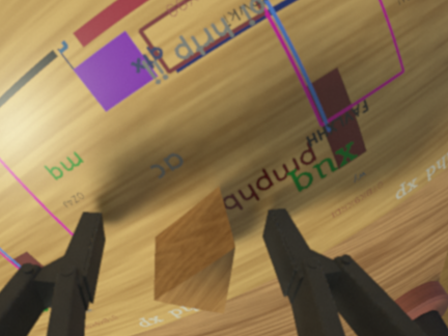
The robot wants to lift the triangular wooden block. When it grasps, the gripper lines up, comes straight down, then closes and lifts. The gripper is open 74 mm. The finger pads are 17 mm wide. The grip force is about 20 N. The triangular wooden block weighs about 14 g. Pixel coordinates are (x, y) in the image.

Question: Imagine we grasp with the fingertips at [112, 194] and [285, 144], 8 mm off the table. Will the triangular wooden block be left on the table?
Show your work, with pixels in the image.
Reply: Way in: clear.
Between the pads: nothing. They close 7 mm to the side of it.
Answer: Yes
